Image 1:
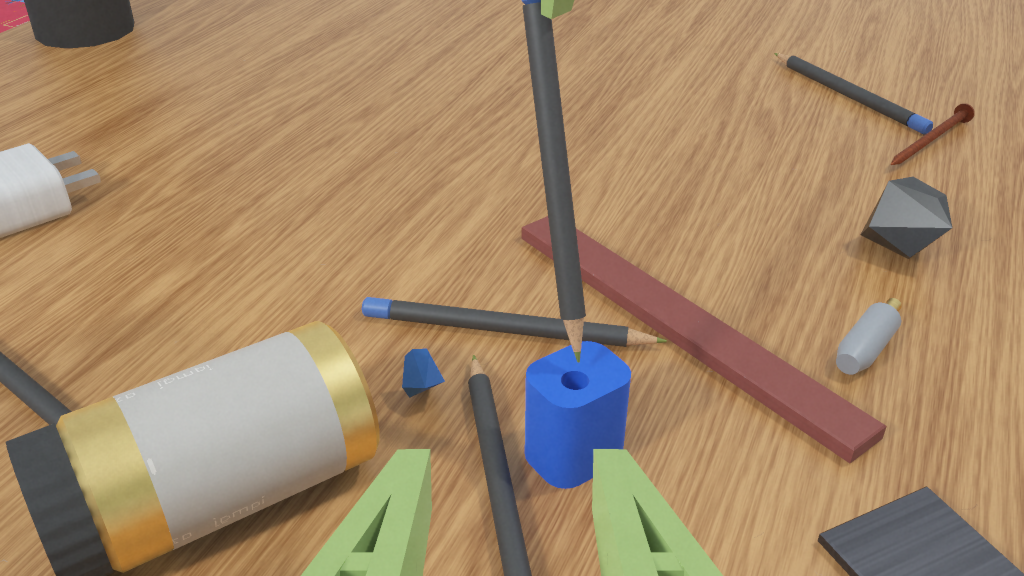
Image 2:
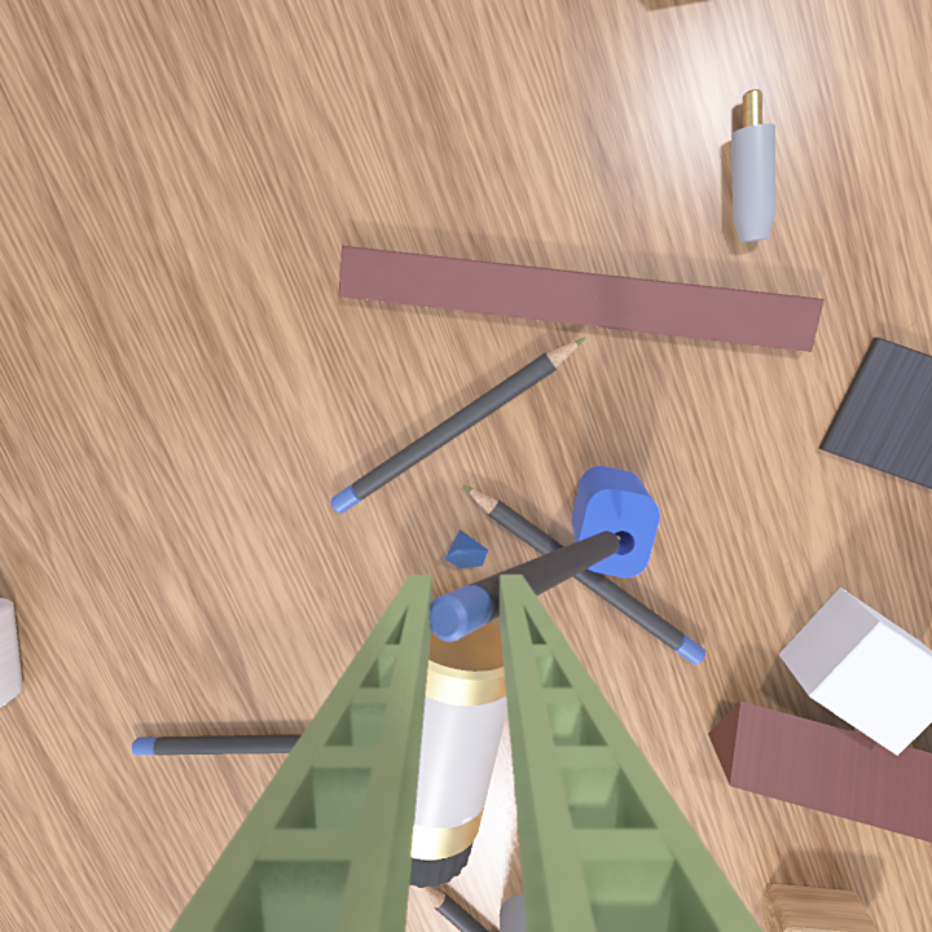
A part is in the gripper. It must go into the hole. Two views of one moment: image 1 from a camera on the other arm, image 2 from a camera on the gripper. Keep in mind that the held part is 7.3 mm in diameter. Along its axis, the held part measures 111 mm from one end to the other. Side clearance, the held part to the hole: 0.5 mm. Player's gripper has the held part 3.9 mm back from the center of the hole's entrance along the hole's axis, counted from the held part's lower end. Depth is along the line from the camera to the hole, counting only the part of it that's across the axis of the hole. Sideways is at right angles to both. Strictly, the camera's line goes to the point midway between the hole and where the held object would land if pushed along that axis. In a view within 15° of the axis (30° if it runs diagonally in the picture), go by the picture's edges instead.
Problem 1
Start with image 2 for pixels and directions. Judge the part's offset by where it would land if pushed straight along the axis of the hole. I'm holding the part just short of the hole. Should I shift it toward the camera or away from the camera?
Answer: I should shift it away from the camera.
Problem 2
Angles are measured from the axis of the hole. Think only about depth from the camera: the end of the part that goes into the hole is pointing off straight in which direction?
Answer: Away from the camera
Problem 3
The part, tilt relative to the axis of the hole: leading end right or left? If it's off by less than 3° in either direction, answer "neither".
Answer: Right
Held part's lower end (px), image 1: [578, 362]
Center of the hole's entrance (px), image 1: [575, 380]
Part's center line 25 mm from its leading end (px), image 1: [568, 278]
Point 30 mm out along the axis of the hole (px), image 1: [579, 296]
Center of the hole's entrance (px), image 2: [621, 543]
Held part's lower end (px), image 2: [618, 537]
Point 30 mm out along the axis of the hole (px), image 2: [636, 580]
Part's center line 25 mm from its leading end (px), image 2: [596, 548]
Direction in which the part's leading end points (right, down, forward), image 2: [0.46, -0.02, 0.89]
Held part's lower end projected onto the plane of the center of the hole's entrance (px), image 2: [617, 533]
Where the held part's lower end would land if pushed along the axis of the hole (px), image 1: [578, 372]
